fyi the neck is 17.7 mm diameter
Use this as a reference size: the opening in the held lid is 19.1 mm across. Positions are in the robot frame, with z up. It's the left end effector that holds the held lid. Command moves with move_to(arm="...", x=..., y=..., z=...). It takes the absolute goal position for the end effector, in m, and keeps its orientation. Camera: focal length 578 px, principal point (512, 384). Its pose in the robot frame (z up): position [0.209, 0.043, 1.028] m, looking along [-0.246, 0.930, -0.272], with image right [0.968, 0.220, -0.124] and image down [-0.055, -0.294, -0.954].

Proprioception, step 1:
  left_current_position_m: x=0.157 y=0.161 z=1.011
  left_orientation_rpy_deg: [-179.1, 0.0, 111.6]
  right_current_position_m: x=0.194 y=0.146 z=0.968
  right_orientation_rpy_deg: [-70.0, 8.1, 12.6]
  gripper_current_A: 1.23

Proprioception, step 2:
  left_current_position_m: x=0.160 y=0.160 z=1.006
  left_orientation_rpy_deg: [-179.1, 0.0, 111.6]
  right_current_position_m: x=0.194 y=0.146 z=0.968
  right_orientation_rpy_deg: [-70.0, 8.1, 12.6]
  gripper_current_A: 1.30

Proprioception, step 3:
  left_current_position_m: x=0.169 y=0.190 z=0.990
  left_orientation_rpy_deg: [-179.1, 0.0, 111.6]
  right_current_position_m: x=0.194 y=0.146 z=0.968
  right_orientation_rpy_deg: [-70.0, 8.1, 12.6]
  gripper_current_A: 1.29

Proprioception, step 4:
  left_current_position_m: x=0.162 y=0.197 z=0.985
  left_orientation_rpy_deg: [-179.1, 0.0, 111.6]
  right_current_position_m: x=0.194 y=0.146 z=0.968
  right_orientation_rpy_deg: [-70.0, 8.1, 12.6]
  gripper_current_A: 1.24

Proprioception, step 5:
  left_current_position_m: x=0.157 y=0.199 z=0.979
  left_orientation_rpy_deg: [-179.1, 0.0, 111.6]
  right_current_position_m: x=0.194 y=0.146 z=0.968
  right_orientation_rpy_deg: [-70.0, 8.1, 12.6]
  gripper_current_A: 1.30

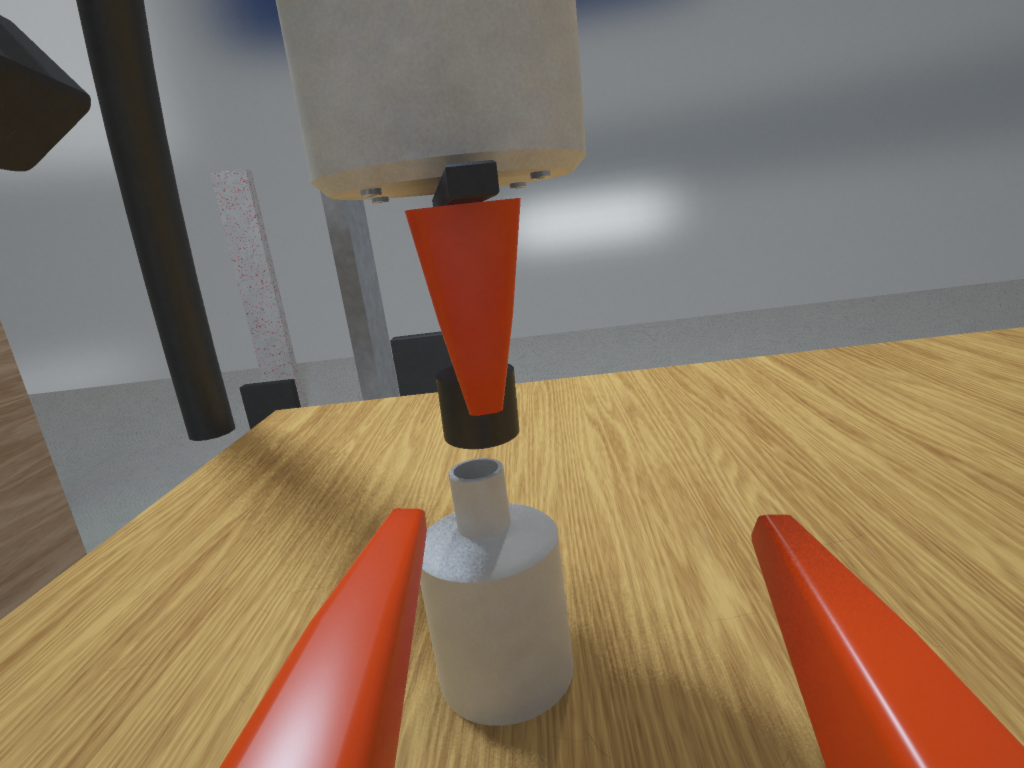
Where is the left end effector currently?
x=0.157 y=0.199 z=0.979
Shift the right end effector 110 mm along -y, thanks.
move_to(arm="right", x=0.194, y=0.036, z=0.968)
